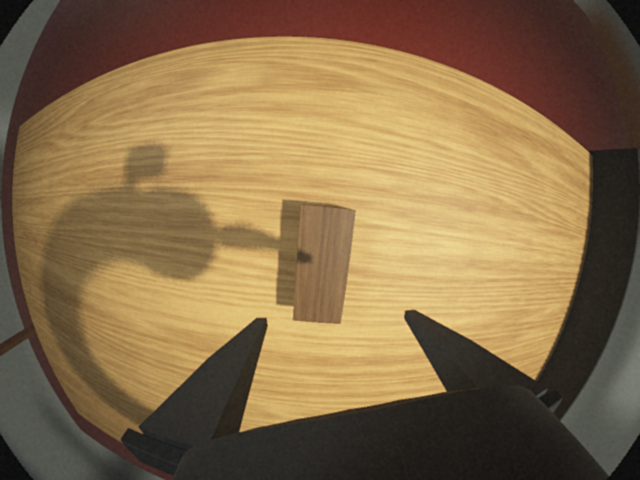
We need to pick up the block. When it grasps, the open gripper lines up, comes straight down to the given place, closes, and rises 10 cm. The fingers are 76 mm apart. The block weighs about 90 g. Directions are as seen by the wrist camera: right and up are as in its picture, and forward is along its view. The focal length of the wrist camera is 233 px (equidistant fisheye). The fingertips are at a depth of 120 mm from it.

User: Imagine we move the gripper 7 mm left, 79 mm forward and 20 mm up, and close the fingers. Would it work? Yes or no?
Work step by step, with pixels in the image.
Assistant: Open fingertips: [278, 267] and [366, 264]
Their height above the table: 33 mm
Way in: clear.
Between the pads: nothing. They close 3 mm short of it.
Answer: No

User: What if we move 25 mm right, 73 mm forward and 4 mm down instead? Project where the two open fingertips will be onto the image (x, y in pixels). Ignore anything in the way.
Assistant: [315, 297] and [401, 292]

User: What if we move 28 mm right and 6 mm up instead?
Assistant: [318, 312] and [447, 300]

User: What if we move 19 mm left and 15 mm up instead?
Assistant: [233, 293] and [373, 289]

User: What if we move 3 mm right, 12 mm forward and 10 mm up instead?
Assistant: [275, 299] and [402, 292]

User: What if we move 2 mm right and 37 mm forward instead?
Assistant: [280, 303] and [388, 298]

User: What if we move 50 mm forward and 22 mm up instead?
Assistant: [281, 270] and [382, 266]

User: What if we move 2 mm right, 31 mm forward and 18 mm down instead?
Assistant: [280, 330] and [389, 325]

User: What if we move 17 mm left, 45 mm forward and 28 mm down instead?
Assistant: [261, 333] and [360, 331]
